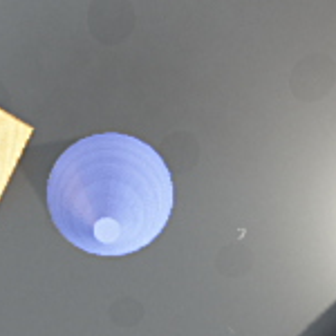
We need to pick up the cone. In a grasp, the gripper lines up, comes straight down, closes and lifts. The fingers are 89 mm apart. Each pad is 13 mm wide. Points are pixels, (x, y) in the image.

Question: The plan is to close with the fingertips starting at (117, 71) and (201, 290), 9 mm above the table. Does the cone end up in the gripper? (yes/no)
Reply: no
